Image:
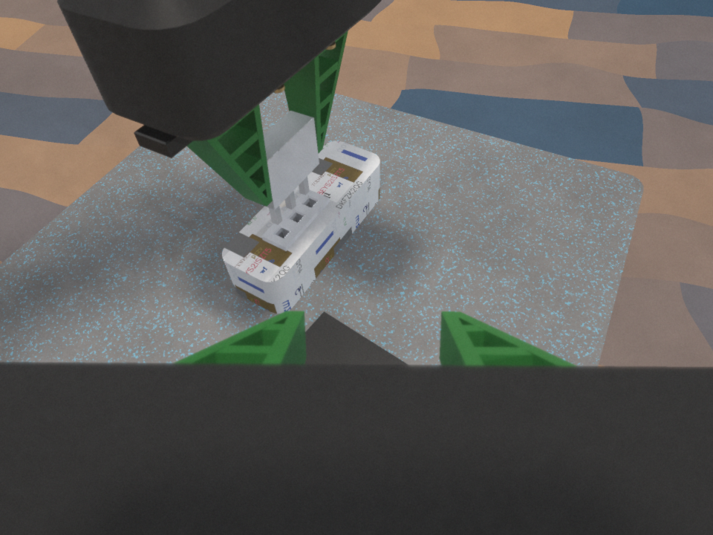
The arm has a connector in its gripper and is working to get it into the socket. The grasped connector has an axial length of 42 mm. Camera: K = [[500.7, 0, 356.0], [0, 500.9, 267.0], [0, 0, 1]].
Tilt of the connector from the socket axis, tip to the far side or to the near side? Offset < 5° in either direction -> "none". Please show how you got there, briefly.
Tip at [291, 206]
30 mm back along its center line: [282, 157]
If it were straight, that would be at [281, 159]
The difference has a component of 1.9 px to the far side
At about 1.45 px/mm, that's 1.9 / 1.45 = 1.3 mm
Its rear end leans asin(1.3 / 30) = 2° that way, so its tip points to the near side
Answer: none
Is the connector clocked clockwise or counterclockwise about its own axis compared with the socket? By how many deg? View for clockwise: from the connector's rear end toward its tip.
2° counterclockwise
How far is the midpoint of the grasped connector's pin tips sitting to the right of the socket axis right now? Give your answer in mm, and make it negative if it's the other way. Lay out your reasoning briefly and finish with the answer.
Tip at [291, 206], socket at [296, 216]
Gap along the axis ≈ 7.3 mm
Pushed straight in, it lands at [293, 216]
Its miss has a component of 3.0 px left
Scale that way ≈ 1.97 px/mm
Offset = 3.0 / 1.97 = 1.5 mm
Answer: -1.5
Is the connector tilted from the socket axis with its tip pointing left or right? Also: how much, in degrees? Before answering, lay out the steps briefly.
Tip at [291, 206]
30 mm back along its center line: [282, 157]
If it were straight, that would be at [281, 159]
The difference has a component of 0.9 px right
At about 2.23 px/mm, that's 0.9 / 2.23 = 0.4 mm
Its rear end leans asin(0.4 / 30) = 1° that way, so its tip points left
Answer: 1° left
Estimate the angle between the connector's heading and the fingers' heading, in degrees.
0
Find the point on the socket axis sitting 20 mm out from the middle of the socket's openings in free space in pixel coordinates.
[290, 187]
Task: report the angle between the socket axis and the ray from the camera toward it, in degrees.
44
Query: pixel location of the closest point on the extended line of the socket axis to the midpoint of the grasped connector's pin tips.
[294, 206]
